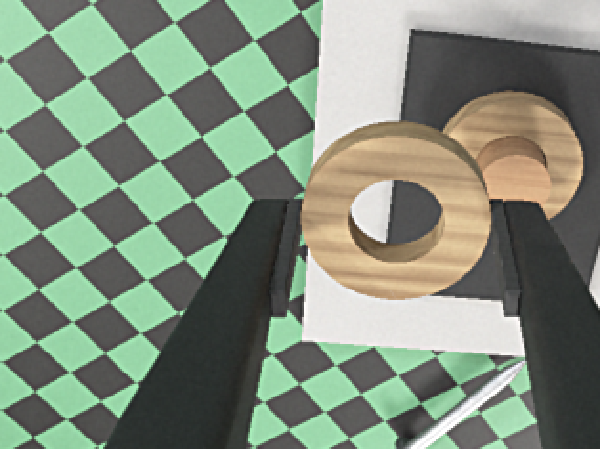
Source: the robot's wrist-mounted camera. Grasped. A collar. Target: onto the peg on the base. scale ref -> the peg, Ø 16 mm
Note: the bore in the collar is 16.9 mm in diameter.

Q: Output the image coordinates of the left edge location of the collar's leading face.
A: (306,215)
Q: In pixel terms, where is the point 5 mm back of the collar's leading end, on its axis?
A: (396,218)
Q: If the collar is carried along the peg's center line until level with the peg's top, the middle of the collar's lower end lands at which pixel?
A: (397,135)
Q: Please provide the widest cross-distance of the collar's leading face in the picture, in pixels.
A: 183 px
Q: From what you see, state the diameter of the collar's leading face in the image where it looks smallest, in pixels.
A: 158 px
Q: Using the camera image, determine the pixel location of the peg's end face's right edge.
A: (551,183)
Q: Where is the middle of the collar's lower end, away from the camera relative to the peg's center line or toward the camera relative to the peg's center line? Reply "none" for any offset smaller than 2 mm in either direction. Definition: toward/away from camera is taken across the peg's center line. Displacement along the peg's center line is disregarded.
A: Toward
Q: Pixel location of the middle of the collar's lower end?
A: (396,204)
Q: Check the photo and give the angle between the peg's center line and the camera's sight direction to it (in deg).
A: 29°
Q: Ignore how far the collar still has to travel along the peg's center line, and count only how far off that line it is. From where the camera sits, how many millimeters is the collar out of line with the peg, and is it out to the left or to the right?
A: 23.4 mm, to the left
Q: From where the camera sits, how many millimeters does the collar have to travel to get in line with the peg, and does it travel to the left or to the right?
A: 23.4 mm, to the right
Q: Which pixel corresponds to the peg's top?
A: (514,188)
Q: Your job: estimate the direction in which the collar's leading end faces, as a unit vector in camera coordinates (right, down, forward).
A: [-0.05, -0.50, 0.86]
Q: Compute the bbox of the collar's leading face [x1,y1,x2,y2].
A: [304, 120, 487, 279]
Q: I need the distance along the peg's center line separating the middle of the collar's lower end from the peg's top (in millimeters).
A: 29.0 mm
